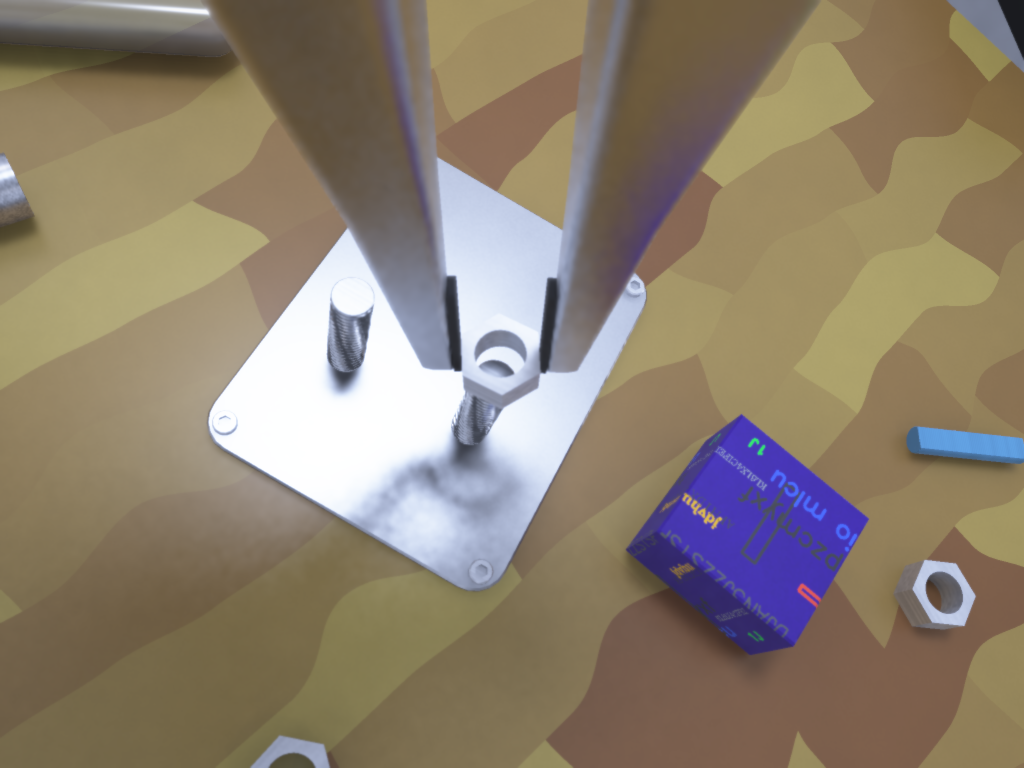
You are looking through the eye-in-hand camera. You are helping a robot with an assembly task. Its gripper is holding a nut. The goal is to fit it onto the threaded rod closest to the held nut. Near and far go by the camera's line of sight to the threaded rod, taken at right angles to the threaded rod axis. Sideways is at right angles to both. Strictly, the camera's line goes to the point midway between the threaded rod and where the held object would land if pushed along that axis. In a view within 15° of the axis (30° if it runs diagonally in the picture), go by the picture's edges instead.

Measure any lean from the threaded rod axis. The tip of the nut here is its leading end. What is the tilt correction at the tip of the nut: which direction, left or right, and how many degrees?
Left, 10.4°

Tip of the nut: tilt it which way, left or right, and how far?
10.4° to the left

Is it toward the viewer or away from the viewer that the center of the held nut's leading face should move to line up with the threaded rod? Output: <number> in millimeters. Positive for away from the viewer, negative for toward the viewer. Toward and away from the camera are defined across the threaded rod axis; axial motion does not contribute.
-0.1
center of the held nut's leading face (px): (500, 369)
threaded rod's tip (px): (495, 379)
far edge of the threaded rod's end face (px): (504, 361)
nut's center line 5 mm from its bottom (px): (500, 360)
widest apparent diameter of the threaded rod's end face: 43 px
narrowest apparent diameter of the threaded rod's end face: 39 px
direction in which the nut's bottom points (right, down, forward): [-0.02, 0.38, 0.92]
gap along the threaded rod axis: 5.1 mm
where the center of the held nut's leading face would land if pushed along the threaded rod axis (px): (495, 378)
